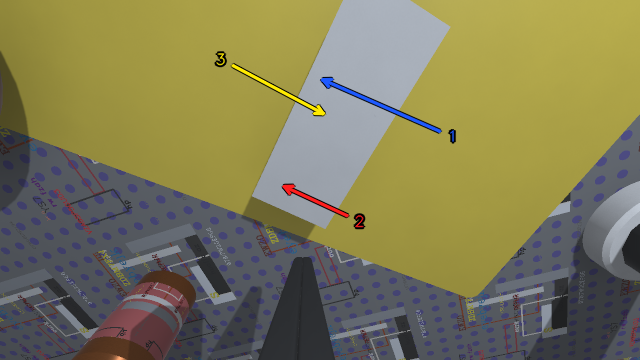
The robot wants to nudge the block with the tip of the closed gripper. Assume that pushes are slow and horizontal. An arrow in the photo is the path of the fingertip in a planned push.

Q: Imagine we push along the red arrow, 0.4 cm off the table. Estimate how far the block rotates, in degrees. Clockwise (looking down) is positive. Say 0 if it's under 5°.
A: 22
